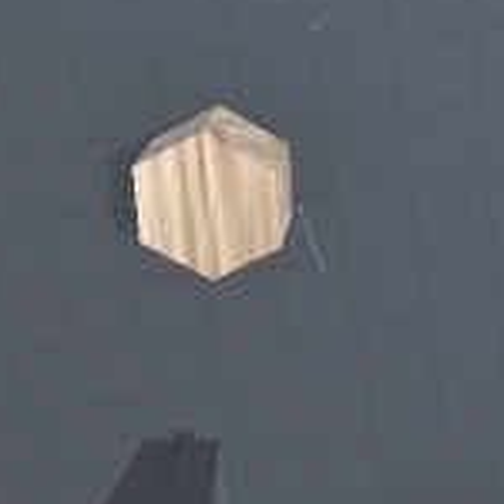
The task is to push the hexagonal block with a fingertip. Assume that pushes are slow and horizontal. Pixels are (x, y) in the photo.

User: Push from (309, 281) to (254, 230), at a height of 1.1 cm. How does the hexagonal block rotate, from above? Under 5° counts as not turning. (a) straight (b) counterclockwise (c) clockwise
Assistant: a
